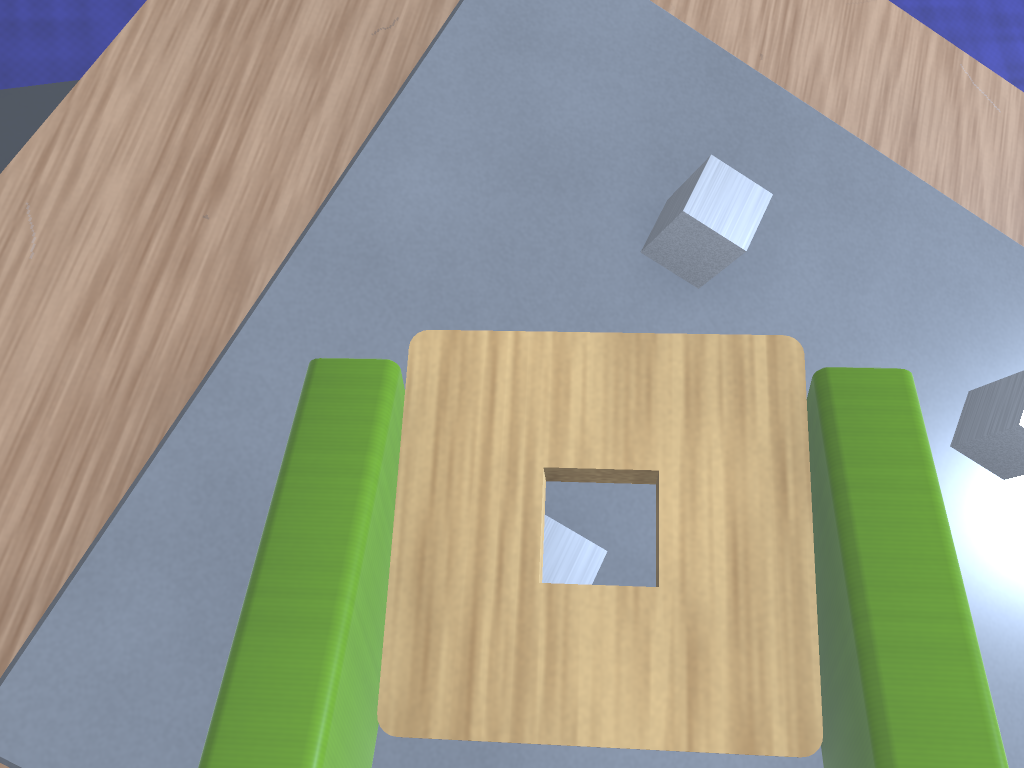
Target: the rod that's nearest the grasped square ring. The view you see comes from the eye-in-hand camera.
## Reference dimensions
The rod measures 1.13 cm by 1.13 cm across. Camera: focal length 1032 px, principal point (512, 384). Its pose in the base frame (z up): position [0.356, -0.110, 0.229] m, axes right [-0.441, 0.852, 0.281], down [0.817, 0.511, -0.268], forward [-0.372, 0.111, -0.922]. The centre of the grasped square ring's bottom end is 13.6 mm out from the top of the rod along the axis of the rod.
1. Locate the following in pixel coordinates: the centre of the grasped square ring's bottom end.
(599, 537)
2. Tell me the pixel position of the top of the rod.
(552, 568)
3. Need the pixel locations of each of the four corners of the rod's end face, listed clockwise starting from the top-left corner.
(533, 507), (607, 551), (570, 629), (494, 585)
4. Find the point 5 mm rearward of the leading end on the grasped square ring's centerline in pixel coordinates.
(599, 528)
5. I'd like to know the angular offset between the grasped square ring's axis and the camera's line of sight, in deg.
11°
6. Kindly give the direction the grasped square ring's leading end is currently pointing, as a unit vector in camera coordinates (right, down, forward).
[0.08, 0.33, 0.94]
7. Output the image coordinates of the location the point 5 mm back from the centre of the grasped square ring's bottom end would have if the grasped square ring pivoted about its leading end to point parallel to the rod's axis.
(615, 531)
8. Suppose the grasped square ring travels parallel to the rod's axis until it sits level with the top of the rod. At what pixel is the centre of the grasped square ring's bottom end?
(561, 551)
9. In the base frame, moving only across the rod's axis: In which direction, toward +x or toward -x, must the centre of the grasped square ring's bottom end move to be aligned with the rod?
+x
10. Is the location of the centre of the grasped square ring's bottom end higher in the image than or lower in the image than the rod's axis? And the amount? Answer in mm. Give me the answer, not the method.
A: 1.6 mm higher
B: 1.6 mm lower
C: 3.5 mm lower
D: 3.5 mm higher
A
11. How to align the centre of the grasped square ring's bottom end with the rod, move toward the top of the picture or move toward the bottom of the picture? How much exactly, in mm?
down, 1.6 mm
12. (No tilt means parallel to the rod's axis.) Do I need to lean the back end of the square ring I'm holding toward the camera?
No.
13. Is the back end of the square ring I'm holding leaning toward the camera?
Yes.
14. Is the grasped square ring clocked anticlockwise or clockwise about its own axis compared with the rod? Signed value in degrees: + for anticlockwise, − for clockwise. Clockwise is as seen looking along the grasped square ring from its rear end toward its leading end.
24
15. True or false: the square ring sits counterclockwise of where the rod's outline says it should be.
True.
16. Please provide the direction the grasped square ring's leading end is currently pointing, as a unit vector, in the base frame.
[-0.11, 0.34, -0.93]
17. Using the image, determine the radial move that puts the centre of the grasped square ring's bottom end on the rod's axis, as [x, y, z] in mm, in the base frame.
[2.6, -0.2, 0.0]
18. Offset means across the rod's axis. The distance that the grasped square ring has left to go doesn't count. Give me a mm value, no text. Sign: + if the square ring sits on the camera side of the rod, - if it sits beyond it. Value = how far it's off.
-2.0
